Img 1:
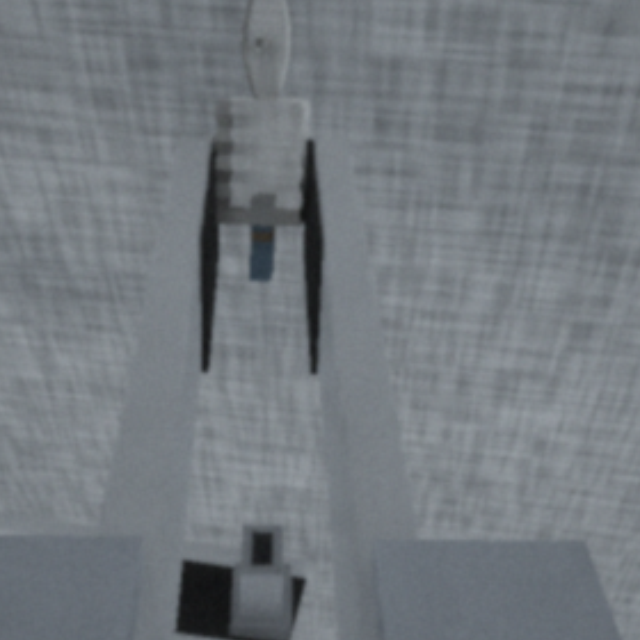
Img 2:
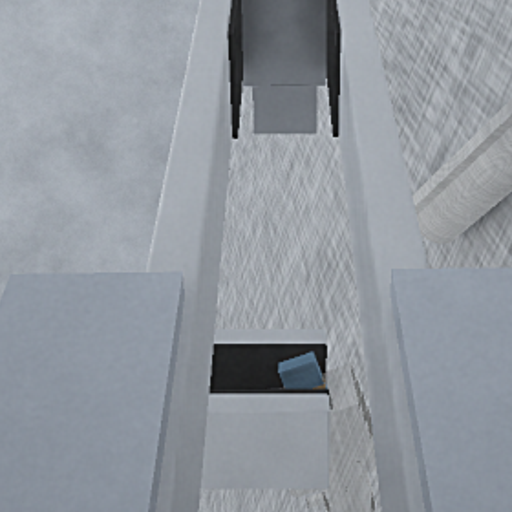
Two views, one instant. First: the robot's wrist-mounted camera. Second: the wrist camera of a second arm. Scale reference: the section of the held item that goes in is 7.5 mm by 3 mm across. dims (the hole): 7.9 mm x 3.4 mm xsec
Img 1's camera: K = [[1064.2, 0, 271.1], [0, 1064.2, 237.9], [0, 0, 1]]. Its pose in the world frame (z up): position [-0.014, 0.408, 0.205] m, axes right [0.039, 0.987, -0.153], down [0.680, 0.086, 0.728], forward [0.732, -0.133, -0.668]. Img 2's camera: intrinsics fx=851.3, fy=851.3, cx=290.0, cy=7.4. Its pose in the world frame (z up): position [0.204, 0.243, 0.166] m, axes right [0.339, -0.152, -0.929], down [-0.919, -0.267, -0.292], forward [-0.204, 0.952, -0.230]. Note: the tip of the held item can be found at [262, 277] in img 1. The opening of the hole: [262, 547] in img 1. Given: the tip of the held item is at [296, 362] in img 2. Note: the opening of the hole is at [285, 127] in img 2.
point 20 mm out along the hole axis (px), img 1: [264, 451]
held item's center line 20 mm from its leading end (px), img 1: [264, 140]
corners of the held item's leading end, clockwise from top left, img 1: [254, 272], [274, 272], [270, 282], [249, 281]
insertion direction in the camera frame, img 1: [-0.02, 0.89, 0.45]
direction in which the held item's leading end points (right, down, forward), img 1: [-0.02, 0.99, 0.15]
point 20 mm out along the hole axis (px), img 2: [286, 224]
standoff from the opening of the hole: 50 mm
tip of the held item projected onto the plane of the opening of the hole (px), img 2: [294, 129]
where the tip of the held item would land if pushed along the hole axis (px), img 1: [258, 540]

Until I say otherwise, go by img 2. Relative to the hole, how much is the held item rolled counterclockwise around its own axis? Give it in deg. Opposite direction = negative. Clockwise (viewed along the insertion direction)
-4

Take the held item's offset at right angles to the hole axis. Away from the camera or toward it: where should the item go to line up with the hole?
Away from it

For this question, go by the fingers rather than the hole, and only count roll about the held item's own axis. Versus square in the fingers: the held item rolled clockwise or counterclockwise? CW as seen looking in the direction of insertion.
clockwise

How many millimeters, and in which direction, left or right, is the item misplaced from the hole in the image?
2 mm, right

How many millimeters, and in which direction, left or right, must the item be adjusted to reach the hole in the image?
2 mm, left

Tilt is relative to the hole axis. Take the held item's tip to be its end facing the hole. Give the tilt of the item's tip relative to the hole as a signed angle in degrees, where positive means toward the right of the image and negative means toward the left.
-18°

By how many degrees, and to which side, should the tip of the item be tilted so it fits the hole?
18° to the right

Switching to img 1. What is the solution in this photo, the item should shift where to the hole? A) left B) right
B

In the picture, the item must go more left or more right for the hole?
More right

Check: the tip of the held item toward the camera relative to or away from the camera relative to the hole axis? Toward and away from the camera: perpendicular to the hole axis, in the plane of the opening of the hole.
away

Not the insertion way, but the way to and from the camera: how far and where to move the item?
2 mm closer to the camera
